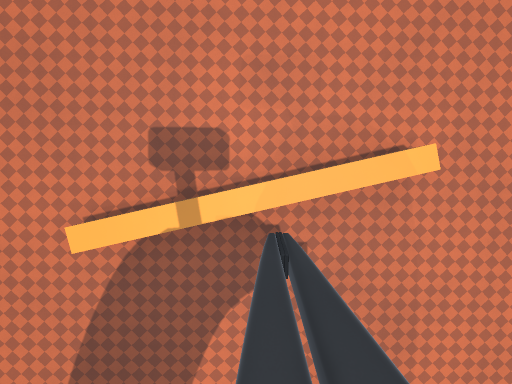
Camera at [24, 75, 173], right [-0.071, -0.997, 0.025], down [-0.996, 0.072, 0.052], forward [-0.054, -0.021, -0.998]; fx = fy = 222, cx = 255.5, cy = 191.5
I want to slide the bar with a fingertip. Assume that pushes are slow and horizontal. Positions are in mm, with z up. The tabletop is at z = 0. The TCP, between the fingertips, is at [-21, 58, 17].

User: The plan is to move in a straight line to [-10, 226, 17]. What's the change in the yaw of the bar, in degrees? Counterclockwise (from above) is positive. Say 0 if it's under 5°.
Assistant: 0

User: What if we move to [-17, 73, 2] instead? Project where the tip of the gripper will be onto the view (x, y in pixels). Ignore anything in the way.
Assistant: [256, 233]

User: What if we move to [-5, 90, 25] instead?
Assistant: [230, 225]
